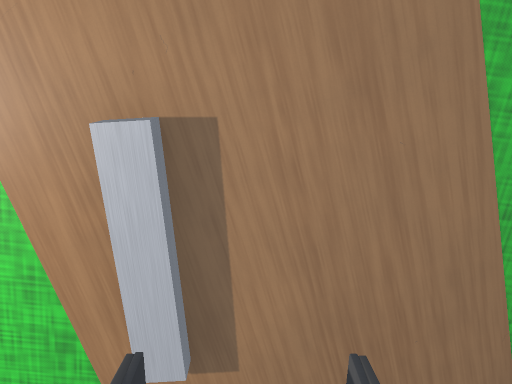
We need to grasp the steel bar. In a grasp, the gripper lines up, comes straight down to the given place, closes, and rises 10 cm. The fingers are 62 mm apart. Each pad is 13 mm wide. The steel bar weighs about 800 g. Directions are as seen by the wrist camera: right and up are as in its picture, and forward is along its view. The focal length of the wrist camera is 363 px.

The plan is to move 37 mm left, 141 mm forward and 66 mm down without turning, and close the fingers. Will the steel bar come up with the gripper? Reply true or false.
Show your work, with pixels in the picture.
Open fingertips: (154, 364) and (243, 365)
Their height above the table: 5 mm
Way in: a finger hits the steel bar at (148, 382).
Answer: false

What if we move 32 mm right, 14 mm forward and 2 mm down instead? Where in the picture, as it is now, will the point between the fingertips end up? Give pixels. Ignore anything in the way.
(340, 356)

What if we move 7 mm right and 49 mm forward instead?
(264, 315)

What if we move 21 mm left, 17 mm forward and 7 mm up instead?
(188, 326)

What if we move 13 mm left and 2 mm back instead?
(204, 371)

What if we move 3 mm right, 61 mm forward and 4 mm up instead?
(255, 298)
